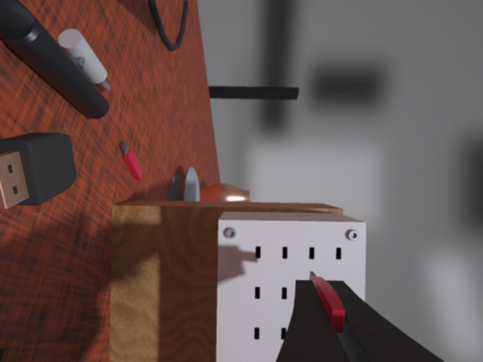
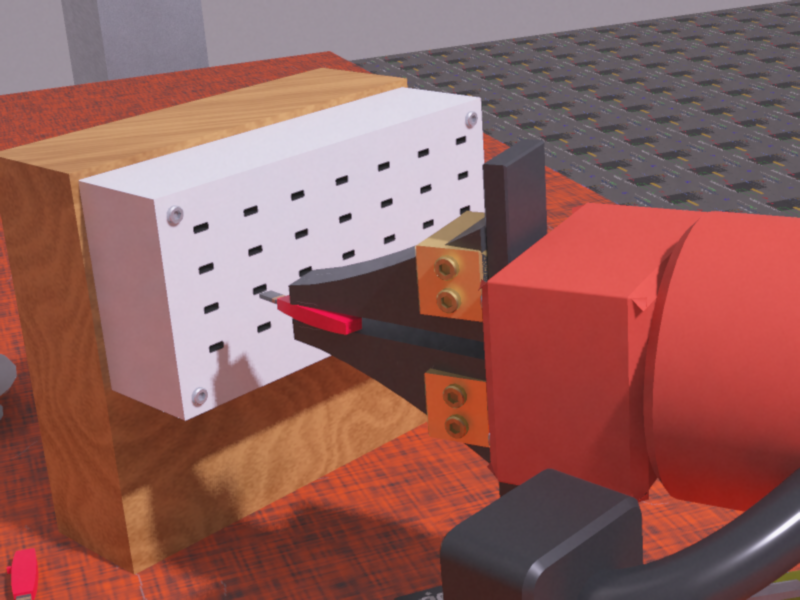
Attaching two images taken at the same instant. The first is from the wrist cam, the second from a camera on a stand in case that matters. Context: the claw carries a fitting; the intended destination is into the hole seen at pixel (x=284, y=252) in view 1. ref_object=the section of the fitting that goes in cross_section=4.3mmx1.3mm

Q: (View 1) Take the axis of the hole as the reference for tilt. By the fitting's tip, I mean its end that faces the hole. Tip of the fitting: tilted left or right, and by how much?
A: Right by 2°
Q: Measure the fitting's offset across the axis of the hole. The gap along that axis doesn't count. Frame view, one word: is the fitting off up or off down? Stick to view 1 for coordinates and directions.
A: down
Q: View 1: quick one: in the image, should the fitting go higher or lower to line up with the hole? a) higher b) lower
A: a
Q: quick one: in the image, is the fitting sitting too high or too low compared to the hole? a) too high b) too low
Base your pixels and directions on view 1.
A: b
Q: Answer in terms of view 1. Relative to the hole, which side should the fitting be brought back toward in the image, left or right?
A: Left
